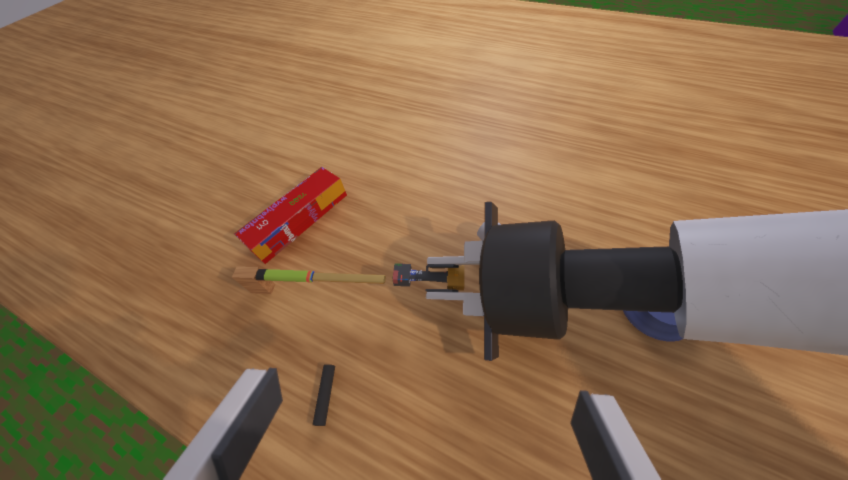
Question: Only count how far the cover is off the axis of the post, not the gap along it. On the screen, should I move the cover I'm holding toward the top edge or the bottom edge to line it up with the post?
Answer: bottom
